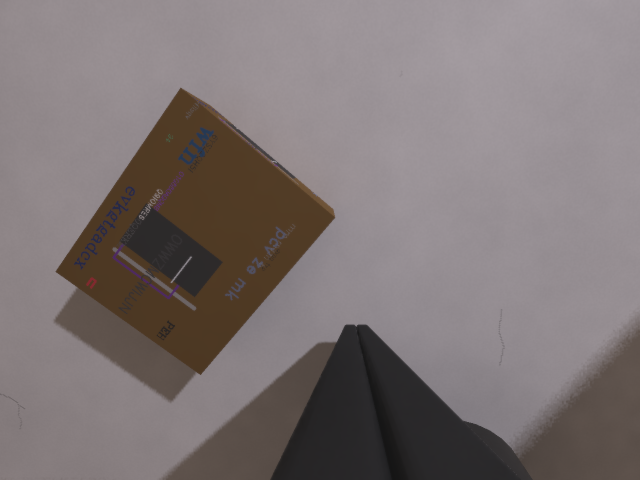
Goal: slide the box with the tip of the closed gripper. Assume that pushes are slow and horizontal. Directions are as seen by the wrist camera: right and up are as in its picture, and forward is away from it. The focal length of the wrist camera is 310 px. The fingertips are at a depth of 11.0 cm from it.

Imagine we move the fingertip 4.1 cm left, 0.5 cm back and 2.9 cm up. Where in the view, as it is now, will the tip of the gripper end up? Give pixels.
(237, 258)

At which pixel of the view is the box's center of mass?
(205, 237)

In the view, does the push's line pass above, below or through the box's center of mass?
Through it

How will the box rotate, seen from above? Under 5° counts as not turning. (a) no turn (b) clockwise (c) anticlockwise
a

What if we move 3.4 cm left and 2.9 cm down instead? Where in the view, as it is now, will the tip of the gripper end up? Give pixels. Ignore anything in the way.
(261, 421)
